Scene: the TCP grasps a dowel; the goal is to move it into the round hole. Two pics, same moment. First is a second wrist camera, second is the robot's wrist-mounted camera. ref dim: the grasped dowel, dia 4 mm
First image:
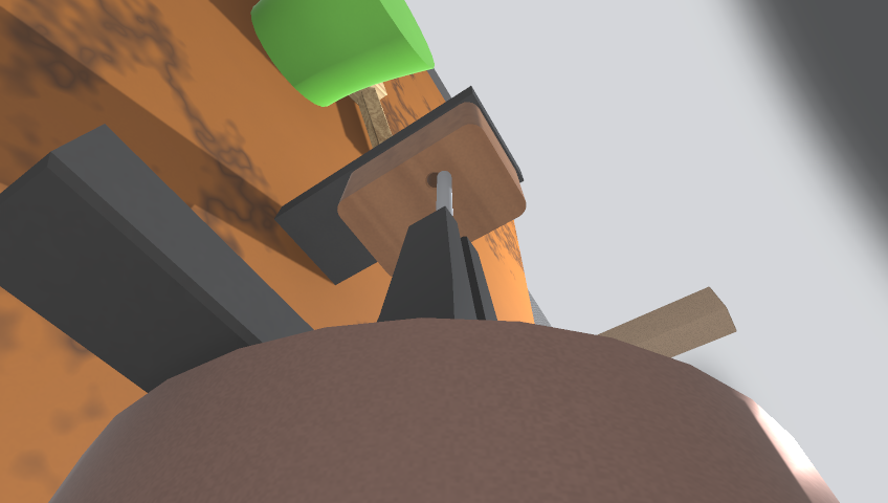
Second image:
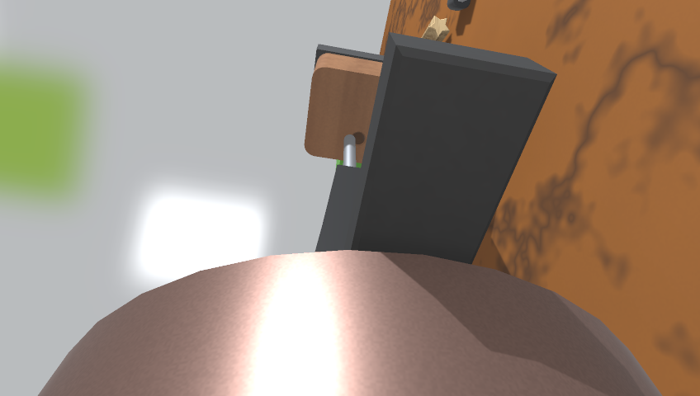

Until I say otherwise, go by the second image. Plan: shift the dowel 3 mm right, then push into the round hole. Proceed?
Yes. It's already straight, so go ahead.
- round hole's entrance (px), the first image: (435, 181)
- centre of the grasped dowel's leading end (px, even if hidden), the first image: (444, 176)
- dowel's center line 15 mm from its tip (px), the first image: (444, 200)
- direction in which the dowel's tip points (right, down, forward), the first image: [0.00, -0.53, 0.85]
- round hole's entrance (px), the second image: (358, 139)
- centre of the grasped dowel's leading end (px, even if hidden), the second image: (349, 139)
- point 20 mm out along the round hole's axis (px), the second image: (359, 164)
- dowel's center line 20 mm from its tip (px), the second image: (349, 164)
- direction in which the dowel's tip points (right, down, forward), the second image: [0.00, -0.53, 0.85]
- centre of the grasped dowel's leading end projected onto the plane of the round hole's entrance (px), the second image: (349, 138)
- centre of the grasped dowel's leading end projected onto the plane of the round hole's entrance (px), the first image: (444, 175)
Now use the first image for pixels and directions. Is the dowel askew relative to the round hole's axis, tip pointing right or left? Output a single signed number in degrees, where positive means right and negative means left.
0.0
